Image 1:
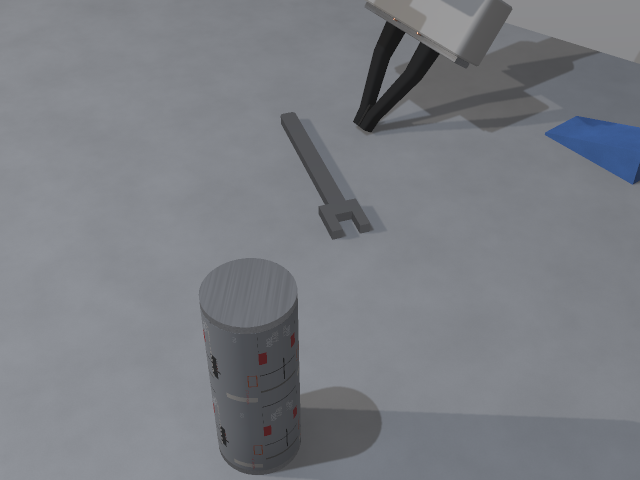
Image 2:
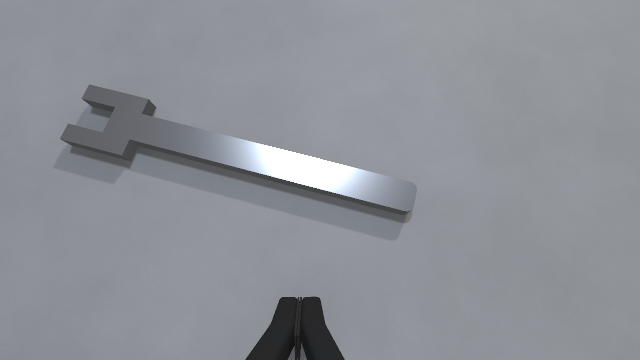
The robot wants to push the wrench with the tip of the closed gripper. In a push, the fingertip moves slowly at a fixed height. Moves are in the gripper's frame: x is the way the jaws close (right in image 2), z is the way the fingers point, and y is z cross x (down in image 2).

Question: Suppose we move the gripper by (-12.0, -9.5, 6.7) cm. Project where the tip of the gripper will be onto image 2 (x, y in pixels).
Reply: (85, 88)

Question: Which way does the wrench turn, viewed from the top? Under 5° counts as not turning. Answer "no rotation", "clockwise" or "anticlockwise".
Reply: clockwise
